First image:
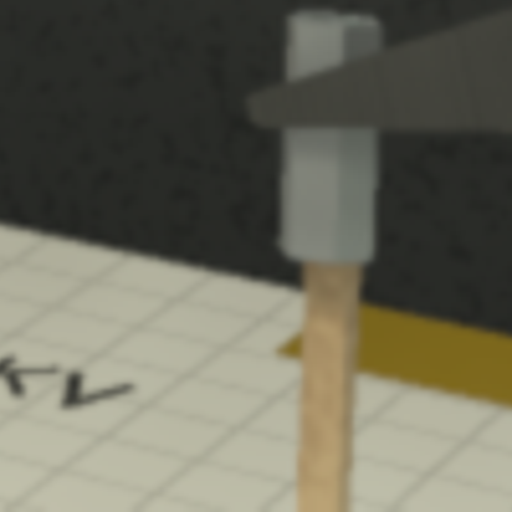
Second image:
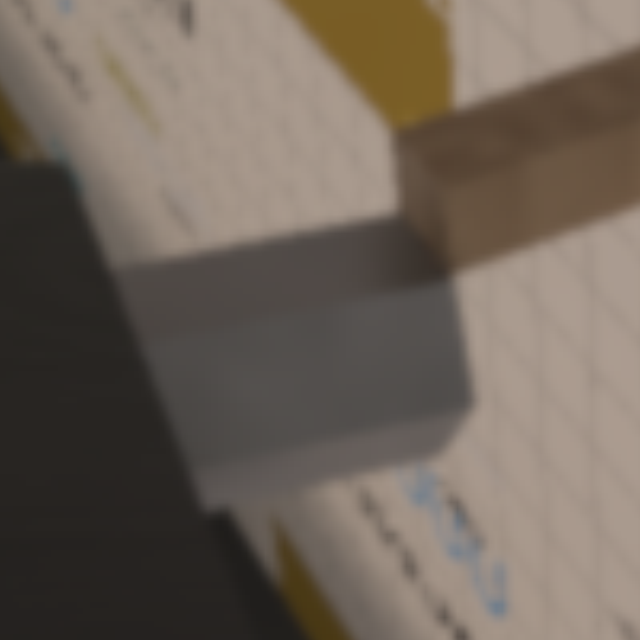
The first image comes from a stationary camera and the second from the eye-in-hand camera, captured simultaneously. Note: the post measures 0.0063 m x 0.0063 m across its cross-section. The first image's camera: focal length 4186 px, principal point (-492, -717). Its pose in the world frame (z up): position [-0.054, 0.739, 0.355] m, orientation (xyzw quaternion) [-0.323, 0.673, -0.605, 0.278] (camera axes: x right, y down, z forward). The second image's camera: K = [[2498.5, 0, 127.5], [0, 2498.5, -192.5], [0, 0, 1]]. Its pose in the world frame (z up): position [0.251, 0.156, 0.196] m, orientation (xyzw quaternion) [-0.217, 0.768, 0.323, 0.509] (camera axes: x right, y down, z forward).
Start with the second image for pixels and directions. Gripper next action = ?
Swing the held part's rear end 8° down in the image and 3° away from the camera, pivoting on its leading end. Twist it 30° counterclockwise, as seen from its rear end. Move the held part 6.7 mm up in the image and 3.9 mm toward the camera. Then slide it straight on.
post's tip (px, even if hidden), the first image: (333, 245)
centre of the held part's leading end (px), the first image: (325, 255)
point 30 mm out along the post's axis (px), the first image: (341, 44)
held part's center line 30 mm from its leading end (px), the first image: (334, 45)
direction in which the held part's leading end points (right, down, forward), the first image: [-0.05, 1.00, -0.03]
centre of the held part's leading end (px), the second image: (425, 333)
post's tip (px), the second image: (420, 203)
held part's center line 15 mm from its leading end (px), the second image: (172, 386)
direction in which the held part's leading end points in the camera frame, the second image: [0.95, -0.13, 0.29]
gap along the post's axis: 1.1 mm
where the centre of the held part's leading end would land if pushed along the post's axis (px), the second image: (442, 326)
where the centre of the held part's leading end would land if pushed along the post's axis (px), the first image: (325, 262)
